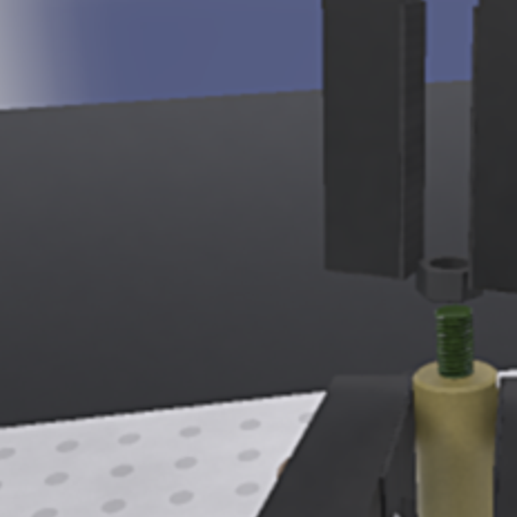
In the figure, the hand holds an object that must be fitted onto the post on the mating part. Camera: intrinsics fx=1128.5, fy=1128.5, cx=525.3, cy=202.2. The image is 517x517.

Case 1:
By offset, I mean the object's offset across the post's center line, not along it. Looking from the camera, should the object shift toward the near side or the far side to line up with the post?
Near side
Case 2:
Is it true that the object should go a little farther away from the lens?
No
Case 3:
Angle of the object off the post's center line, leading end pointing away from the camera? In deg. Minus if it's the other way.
0.9
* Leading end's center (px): (449,293)
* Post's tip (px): (454,310)
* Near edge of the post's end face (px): (454,315)
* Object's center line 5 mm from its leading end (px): (450,264)
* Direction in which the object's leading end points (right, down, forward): [-0.03, 0.97, 0.23]
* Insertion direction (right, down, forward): [0.01, 0.98, 0.22]
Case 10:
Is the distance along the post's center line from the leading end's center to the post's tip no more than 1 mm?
Yes
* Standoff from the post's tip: 0.4 mm
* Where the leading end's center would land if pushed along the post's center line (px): (449,295)
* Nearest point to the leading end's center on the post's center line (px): (454,307)
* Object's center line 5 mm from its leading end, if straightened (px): (448,263)
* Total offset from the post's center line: 7.5 mm
